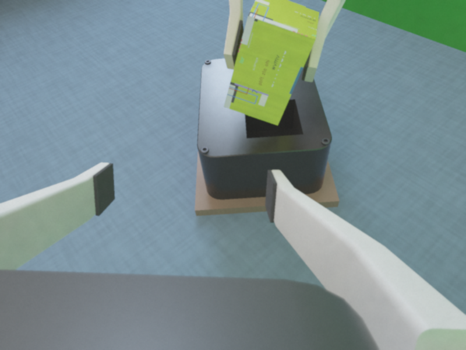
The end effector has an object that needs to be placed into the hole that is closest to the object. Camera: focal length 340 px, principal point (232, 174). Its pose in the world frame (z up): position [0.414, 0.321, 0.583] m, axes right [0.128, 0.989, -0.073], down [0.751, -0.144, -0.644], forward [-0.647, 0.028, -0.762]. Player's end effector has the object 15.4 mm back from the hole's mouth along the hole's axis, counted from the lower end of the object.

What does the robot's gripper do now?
Tilt the object's top 17° left, pivoting on its leading end. Roll it 15° counterclockwise, as seen from its top. Move the object 10.8 mm right. Then slide it straight in.

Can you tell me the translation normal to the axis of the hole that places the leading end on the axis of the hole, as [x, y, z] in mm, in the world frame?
[1.7, 10.7, 0.0]

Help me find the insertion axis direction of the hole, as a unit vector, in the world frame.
[0.00, 0.00, -1.00]

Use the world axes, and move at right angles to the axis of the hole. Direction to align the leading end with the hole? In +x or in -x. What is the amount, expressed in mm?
+x, 1.7 mm

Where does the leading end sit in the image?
(255, 100)

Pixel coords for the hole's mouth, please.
(272, 117)

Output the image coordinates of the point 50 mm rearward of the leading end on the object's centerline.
(281, 27)

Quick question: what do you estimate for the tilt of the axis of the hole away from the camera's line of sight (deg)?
50°

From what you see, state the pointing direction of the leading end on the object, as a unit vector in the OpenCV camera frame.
[-0.23, 0.63, 0.74]

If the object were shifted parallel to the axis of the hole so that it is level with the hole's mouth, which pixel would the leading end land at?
(256, 118)

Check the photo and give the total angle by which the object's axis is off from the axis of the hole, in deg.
17°
